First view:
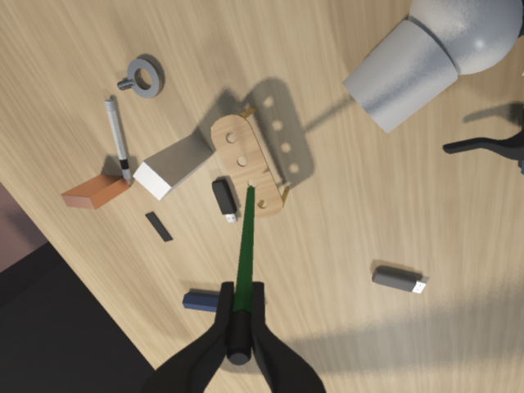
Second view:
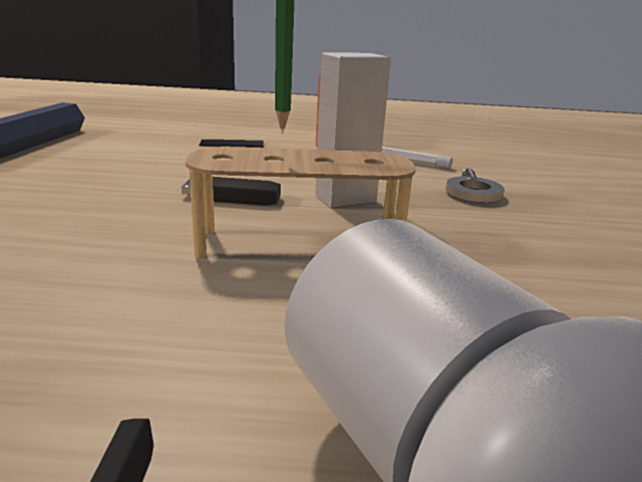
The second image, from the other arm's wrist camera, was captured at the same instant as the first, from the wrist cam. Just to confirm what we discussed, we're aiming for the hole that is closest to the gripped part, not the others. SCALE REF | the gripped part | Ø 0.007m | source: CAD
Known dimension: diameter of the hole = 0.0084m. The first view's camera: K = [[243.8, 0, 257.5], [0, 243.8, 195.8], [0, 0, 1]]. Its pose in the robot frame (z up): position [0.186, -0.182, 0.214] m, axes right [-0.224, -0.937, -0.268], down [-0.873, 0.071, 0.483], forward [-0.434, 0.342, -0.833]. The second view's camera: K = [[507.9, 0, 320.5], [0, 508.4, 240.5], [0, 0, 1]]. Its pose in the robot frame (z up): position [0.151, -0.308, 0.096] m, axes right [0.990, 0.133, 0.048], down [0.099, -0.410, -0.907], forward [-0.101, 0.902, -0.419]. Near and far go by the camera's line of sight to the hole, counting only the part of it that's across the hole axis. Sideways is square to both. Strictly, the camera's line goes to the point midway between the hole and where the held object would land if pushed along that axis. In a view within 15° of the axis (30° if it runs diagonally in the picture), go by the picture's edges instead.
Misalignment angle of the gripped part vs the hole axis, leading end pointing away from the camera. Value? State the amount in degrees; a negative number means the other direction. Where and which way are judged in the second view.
17.2
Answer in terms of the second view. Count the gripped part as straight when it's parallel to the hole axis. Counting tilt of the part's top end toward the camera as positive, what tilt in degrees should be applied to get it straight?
-17.2°
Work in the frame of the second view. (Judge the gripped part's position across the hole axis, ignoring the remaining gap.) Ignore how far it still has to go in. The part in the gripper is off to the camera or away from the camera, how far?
To the camera, 4.2 mm.
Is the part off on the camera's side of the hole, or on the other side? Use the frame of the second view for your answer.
the camera's side
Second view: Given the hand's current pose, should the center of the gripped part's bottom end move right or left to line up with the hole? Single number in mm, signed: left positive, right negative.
3.0
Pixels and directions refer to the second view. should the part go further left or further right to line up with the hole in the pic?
further left
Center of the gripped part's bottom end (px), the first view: (251, 185)
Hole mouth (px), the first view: (252, 183)
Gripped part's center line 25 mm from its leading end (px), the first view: (250, 197)
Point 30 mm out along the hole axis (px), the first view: (240, 201)
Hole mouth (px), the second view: (274, 158)
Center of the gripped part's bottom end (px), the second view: (282, 134)
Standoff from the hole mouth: 11.2 mm
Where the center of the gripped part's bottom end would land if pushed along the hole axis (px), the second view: (281, 161)
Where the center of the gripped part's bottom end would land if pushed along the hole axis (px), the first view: (255, 179)
